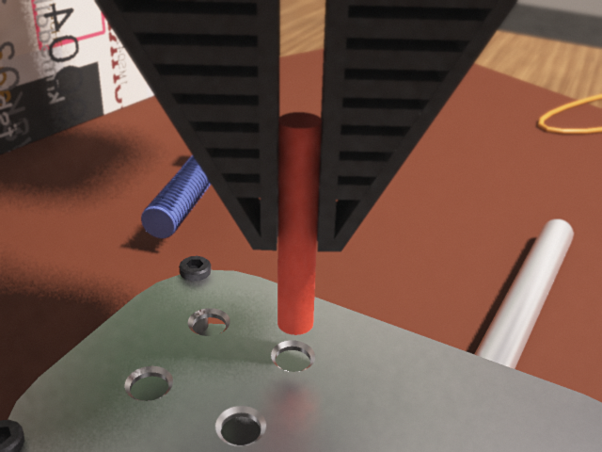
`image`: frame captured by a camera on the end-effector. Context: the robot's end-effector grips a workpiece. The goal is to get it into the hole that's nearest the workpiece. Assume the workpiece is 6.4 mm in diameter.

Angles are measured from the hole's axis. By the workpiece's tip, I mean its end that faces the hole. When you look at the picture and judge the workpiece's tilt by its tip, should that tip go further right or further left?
The tip should go further left.
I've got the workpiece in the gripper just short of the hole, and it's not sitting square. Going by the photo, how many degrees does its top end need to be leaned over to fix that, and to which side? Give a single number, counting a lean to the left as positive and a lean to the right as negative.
-2°
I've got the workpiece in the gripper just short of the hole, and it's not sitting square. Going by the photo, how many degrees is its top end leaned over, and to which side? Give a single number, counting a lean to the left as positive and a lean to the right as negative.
2°
